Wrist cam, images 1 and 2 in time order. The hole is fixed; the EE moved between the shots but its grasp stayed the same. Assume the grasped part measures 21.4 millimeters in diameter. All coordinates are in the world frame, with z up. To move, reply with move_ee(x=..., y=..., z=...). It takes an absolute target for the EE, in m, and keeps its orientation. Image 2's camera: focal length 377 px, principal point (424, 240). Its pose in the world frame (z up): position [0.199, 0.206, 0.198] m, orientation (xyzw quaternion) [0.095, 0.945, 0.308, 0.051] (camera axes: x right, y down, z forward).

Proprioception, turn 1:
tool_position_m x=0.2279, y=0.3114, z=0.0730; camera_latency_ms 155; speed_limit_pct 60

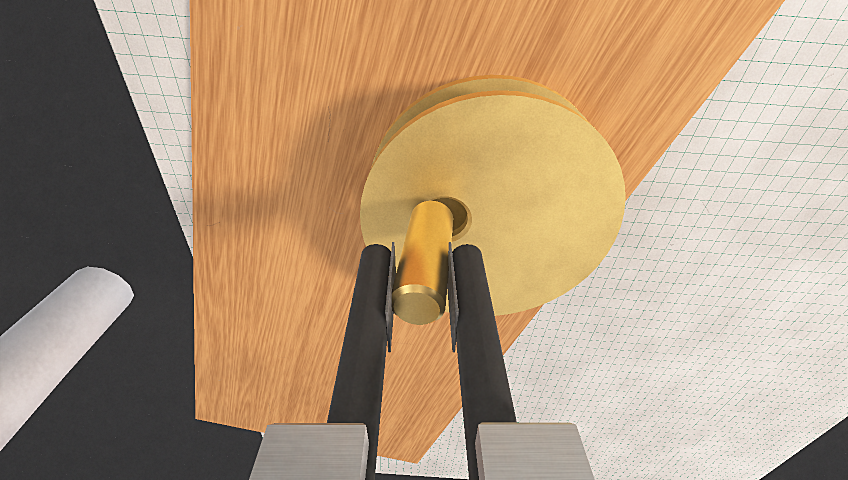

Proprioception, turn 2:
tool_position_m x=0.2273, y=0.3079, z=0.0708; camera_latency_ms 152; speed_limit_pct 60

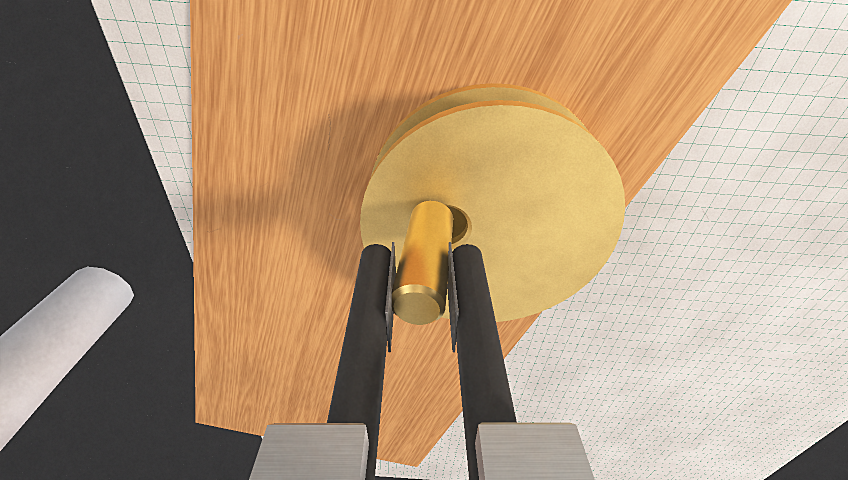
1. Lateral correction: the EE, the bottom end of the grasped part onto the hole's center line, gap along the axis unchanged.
move_ee(x=0.2229, y=0.3165, z=0.0708)

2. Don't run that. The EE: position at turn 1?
x=0.2279, y=0.3114, z=0.0730
